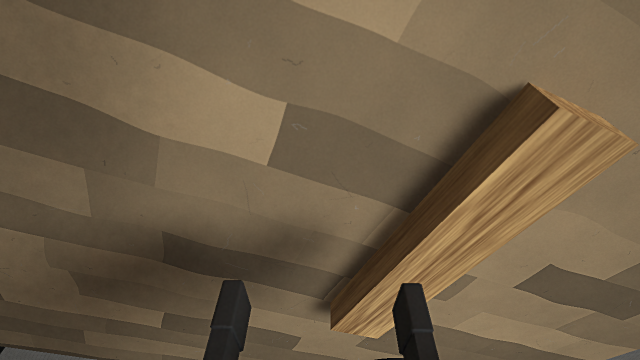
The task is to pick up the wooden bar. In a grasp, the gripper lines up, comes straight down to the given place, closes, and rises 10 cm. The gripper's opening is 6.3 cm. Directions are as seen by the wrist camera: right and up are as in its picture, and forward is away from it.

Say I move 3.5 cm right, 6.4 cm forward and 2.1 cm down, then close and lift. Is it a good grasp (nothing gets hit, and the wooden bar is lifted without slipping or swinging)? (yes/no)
no
